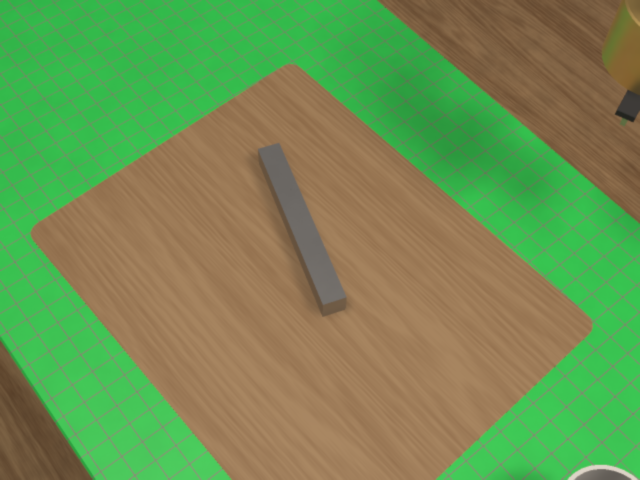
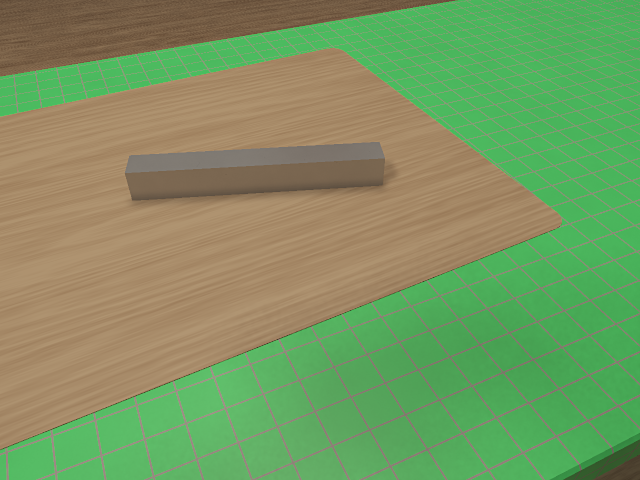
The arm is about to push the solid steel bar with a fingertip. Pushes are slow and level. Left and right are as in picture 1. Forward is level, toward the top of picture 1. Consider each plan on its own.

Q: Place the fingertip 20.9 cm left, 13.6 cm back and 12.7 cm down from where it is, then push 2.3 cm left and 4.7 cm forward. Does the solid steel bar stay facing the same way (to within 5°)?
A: Yes

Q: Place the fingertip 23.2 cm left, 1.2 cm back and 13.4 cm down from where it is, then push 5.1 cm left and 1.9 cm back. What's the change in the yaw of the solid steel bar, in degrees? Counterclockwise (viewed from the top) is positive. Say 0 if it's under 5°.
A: -22

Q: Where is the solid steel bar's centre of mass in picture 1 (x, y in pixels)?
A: (299, 225)

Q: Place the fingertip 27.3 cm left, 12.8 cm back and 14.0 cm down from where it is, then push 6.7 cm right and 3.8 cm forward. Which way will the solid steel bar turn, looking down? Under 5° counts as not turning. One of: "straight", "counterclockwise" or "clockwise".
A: counterclockwise

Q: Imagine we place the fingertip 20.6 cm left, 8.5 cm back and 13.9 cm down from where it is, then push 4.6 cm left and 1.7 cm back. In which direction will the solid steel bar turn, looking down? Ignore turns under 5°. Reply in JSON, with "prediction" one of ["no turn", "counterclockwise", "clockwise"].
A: {"prediction": "clockwise"}

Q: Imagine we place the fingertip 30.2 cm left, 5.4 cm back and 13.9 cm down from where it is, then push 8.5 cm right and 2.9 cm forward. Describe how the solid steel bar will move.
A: It slides, and turns counterclockwise by about 35° (seen from above).

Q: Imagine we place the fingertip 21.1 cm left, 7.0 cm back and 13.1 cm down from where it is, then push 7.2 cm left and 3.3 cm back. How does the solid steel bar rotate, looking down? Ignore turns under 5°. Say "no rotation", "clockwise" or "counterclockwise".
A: clockwise

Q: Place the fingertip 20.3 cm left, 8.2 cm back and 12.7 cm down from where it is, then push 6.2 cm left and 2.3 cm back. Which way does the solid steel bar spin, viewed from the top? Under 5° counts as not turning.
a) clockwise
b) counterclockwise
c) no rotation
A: a

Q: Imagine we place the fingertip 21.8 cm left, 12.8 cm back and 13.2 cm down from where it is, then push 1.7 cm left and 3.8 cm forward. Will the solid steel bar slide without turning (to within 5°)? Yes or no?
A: Yes

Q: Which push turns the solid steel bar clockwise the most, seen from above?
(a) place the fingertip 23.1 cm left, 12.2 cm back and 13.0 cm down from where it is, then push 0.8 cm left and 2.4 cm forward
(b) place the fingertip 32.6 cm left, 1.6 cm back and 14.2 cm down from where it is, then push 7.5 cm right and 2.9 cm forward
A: (b)
